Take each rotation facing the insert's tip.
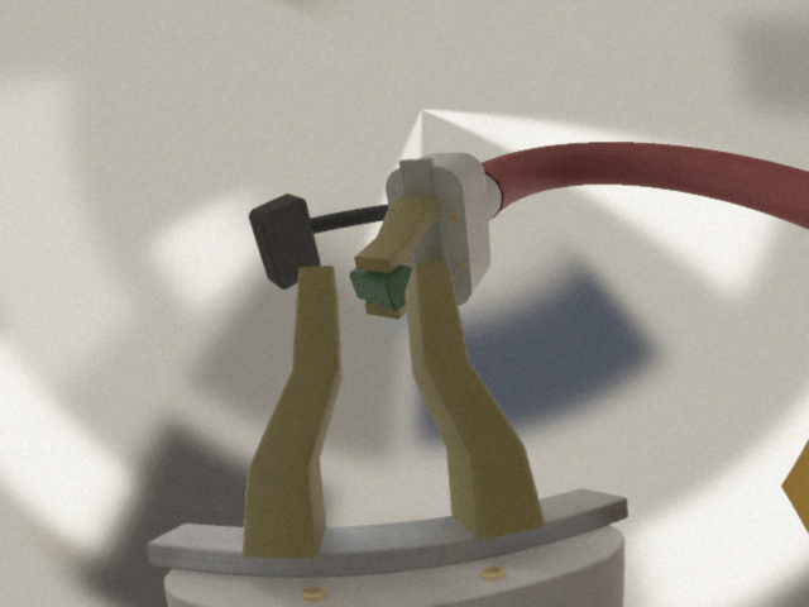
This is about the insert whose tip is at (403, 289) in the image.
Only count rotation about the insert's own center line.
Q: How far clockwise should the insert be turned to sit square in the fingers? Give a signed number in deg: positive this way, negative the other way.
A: 7
